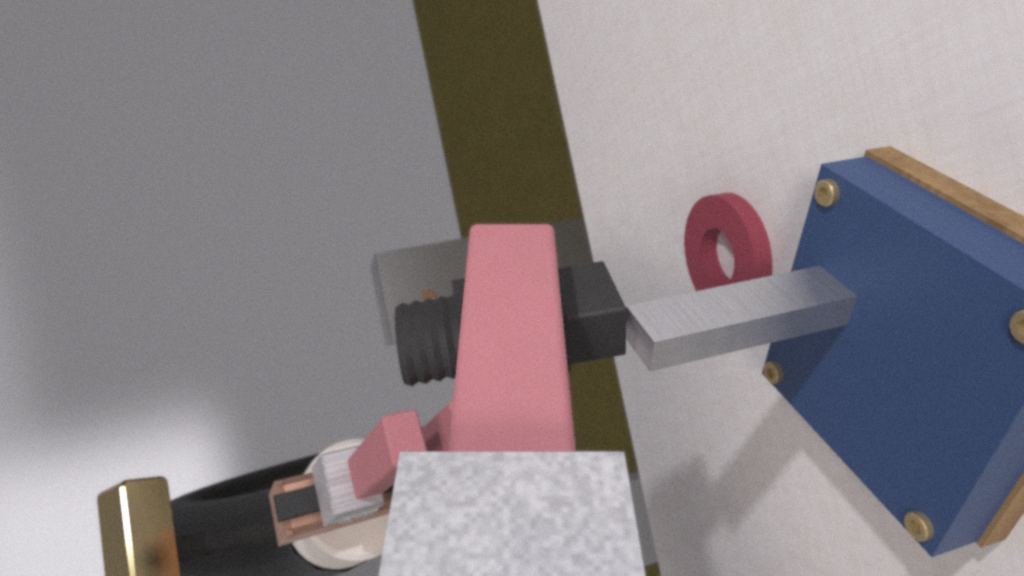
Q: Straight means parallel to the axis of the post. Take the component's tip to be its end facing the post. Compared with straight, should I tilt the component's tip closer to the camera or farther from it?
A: Farther from the camera.
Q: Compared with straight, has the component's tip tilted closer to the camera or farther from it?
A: Closer to the camera.
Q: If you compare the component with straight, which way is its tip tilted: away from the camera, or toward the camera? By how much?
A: Toward the camera, 11 degrees
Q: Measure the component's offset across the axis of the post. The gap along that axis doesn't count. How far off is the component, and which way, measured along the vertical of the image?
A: 8.7 mm toward the top
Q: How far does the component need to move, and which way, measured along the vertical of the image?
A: 8.7 mm toward the bottom
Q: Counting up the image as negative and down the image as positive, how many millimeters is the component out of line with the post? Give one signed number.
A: -8.7 mm
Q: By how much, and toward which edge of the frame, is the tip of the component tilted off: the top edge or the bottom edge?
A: 2° toward the bottom edge
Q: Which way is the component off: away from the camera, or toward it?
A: away
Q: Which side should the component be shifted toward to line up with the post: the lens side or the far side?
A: the lens side
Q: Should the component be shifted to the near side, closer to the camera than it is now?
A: Yes
